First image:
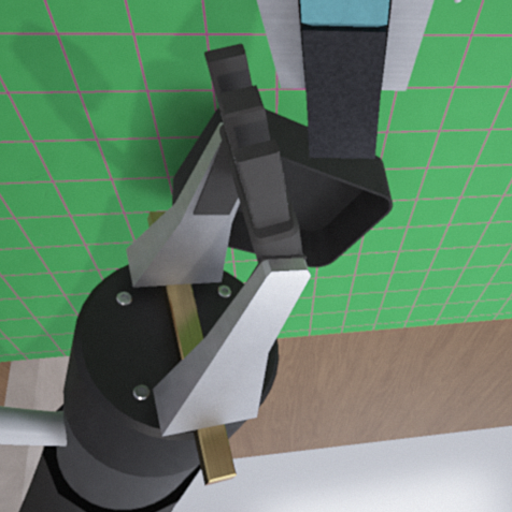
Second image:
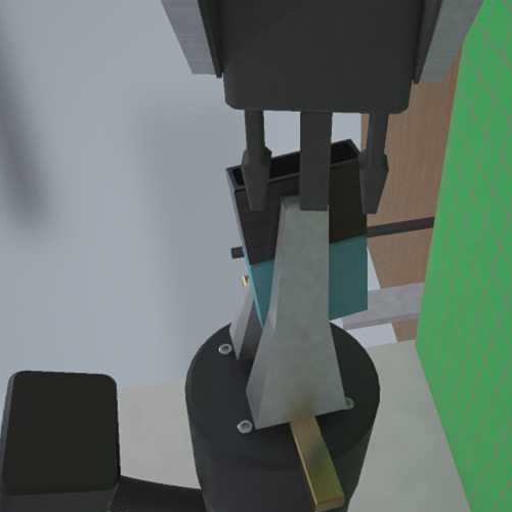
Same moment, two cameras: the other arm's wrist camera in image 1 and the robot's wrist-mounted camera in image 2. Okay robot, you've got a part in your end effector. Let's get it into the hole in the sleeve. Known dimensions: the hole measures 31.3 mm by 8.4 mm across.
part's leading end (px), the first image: (239, 99)
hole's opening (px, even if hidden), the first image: (343, 90)
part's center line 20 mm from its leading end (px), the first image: (254, 164)
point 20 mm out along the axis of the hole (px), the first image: (342, 164)
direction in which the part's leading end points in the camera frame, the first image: [0.01, -0.40, -0.91]
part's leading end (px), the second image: (313, 202)
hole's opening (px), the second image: (295, 163)
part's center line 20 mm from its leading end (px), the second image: (316, 118)
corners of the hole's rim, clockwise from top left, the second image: (231, 169), (347, 141), (359, 157), (238, 187)
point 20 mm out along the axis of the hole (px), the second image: (286, 87)
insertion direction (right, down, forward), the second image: [0.08, 0.71, 0.70]
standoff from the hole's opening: 1.7 mm
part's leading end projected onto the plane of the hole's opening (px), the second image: (314, 208)
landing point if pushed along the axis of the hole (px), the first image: (238, 92)
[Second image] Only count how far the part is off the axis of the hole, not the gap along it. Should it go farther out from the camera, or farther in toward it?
Farther out from the camera, 19.0 mm.
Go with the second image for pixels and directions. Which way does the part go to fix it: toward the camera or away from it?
Away from the camera, 19.0 mm.
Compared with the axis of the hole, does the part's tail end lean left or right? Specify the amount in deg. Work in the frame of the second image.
6° right
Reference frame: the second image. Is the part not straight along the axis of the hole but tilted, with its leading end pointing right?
no
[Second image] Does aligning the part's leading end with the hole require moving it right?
no
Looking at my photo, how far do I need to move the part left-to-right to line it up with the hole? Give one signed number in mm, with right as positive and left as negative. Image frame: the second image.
-3.4 mm
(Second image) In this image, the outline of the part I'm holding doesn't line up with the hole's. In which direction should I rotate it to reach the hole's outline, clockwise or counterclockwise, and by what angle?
Counterclockwise, 19°.
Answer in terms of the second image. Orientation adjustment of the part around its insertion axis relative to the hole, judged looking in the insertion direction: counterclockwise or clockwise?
counterclockwise
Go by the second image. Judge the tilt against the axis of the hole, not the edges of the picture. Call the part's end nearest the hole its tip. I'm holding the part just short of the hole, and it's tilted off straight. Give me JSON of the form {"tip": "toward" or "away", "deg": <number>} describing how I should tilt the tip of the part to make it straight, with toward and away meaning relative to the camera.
{"tip": "away", "deg": 2}
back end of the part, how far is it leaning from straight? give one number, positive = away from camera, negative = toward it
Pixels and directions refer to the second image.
+2°
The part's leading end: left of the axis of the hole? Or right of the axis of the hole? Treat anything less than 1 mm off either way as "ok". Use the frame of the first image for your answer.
left
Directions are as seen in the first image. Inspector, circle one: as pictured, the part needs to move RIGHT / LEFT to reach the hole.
Right
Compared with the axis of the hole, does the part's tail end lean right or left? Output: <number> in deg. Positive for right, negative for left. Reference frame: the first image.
1
